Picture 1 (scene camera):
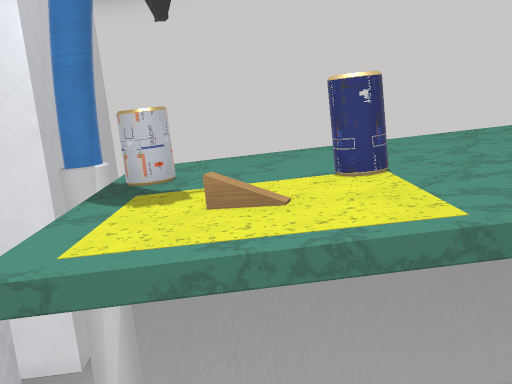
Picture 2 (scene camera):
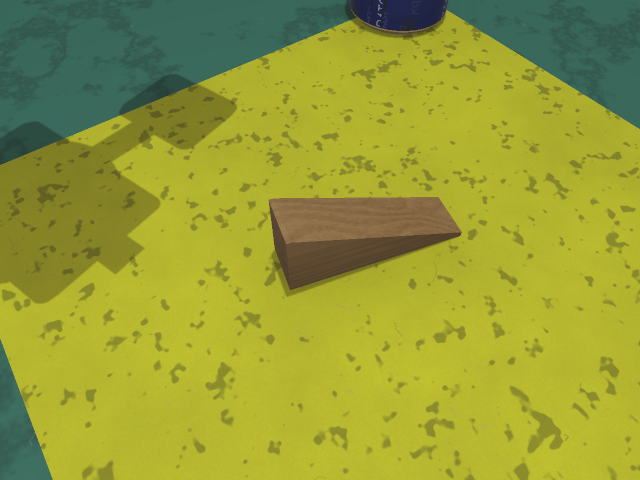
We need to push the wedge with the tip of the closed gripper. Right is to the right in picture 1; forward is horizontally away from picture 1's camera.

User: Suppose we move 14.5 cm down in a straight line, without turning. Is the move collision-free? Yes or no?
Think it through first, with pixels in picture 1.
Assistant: Path of the gripper's tip: (161, 20) to (178, 144)
Height above the table: 20.6 cm to 6.1 cm
Nothing is in the way.
Answer: Yes
